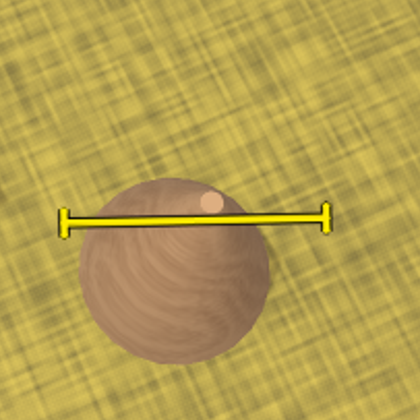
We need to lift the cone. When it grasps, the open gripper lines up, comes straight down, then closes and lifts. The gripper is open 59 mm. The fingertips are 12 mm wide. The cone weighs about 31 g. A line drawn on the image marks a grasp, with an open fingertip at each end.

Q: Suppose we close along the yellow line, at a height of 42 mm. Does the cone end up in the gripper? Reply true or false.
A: true
